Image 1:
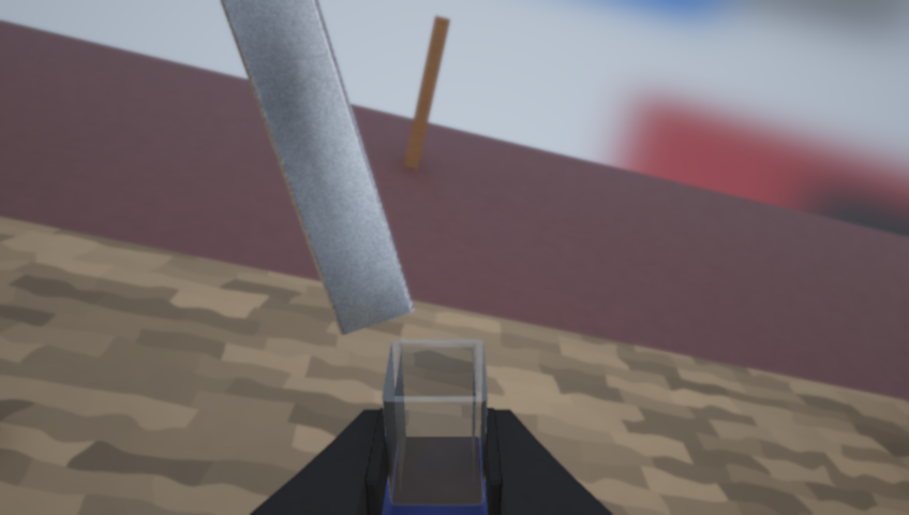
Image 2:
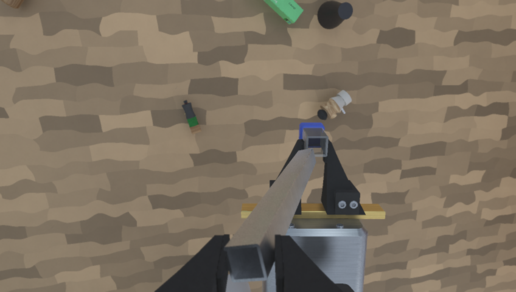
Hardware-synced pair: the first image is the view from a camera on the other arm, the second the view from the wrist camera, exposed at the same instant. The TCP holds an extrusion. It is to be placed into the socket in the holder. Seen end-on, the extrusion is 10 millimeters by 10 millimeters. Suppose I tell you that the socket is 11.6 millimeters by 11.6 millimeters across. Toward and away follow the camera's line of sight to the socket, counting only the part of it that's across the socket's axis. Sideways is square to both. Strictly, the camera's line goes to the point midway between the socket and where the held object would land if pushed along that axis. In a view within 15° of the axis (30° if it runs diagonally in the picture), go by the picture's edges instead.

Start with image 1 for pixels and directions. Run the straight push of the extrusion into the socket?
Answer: Not yet. Swing the extrusion's tail end 14° to the right and 10° toward the viewer, pivoting on its tip. Roll it 15° clockwise, as seen from its tail end. Shift the extrusion 8.4 mm to the right and 1.9 mm away from the viewer. Then slide it straight in.

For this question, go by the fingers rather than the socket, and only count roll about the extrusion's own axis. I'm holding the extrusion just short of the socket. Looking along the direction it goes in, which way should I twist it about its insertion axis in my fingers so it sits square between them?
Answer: Clockwise

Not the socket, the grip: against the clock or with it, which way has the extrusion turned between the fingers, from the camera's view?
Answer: against
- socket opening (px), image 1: (436, 368)
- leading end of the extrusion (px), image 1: (374, 310)
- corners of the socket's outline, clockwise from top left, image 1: (401, 345), (473, 345), (475, 394), (394, 394)
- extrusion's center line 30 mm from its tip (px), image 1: (300, 89)
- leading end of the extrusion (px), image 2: (307, 156)
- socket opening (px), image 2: (316, 146)
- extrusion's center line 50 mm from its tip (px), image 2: (294, 177)
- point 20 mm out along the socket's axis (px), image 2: (322, 157)
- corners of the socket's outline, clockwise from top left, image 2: (308, 138), (326, 138), (324, 154), (307, 154)
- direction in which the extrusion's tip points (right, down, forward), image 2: [0.26, -0.17, 0.95]
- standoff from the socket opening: 12.1 mm
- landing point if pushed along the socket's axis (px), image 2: (304, 150)
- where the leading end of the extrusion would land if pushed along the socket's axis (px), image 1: (380, 379)

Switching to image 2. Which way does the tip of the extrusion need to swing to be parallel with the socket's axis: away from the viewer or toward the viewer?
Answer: toward

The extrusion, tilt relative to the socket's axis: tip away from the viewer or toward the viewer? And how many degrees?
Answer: away, 14°

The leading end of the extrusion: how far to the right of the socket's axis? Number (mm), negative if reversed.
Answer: -8.6

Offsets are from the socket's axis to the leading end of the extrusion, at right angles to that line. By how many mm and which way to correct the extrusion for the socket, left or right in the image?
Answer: 8.6 mm right
